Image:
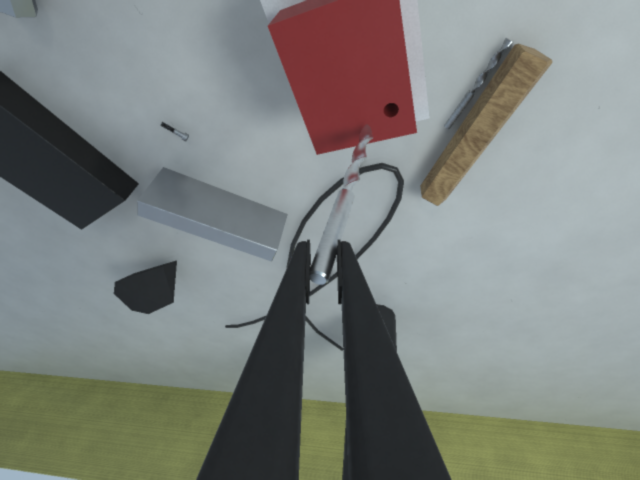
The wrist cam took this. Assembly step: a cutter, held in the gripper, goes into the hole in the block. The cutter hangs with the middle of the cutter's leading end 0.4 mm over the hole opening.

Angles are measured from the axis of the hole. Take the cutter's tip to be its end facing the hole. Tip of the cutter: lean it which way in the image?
Left
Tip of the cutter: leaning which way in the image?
Right
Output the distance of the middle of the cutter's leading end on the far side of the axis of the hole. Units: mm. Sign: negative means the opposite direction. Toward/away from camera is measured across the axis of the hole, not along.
8.6
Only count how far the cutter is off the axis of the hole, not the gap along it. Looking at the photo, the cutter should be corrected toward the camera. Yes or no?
Yes
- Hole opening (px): (391, 110)
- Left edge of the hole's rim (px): (383, 110)
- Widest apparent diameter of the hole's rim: 16 px
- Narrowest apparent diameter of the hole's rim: 14 px
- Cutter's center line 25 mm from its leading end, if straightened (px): (366, 162)
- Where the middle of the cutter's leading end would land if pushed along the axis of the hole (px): (368, 129)
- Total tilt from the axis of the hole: 8 degrees
